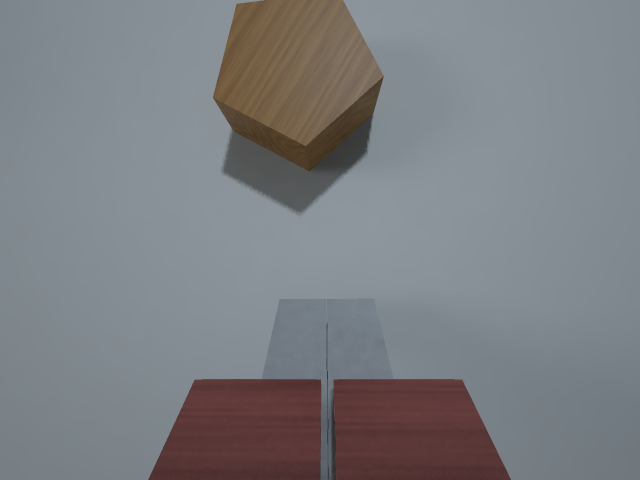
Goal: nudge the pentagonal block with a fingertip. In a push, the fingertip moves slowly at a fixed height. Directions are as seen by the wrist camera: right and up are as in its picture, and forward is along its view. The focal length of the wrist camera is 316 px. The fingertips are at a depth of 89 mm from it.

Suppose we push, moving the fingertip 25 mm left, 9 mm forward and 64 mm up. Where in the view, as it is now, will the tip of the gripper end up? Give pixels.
(245, 100)

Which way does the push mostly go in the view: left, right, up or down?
up

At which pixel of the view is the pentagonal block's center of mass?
(298, 83)

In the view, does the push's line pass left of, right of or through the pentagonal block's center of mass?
Left of it

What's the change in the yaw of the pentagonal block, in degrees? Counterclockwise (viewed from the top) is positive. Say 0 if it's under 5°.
-19
